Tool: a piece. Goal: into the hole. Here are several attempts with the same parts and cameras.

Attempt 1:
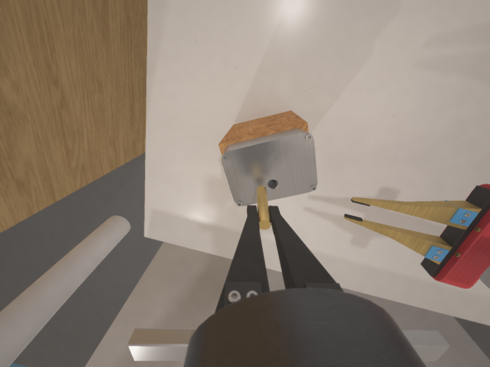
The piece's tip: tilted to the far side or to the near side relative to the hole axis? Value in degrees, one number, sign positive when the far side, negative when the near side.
-3
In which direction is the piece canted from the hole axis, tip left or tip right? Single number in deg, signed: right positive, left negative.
3
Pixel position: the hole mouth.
(272, 184)
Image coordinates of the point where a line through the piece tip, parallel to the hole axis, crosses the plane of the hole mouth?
(260, 185)
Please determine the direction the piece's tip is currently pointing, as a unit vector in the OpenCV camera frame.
[0.04, -0.49, 0.87]

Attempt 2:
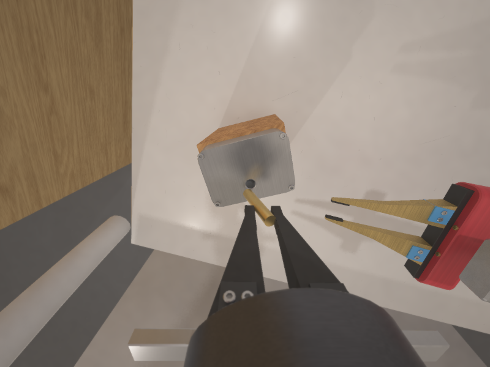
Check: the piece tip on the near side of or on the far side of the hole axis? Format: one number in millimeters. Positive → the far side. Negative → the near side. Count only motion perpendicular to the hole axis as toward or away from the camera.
5.3
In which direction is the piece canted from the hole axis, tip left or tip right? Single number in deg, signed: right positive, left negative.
-18
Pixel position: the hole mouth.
(250, 184)
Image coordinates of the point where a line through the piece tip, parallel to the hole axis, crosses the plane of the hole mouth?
(247, 189)
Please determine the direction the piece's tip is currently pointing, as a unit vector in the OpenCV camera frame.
[-0.33, -0.37, 0.87]

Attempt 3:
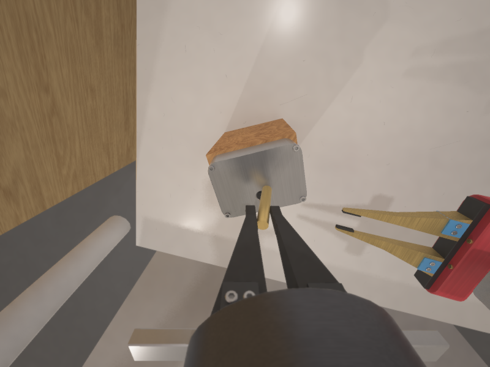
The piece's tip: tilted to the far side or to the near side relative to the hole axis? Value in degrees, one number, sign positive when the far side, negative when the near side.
-3
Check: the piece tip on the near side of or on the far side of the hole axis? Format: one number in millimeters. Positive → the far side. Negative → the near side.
-6.8
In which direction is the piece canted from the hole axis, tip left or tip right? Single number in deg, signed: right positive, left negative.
12
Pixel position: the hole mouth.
(261, 195)
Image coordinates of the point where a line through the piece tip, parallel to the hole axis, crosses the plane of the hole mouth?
(266, 188)
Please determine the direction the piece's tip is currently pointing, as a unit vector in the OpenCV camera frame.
[0.18, -0.50, 0.85]
